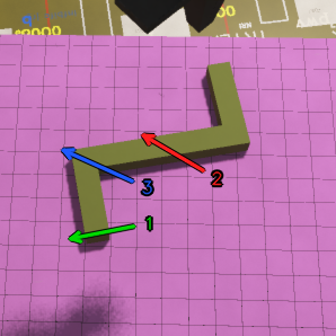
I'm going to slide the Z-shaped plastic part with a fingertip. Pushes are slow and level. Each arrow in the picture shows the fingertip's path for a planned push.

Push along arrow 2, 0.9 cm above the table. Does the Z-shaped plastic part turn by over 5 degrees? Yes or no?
Yes
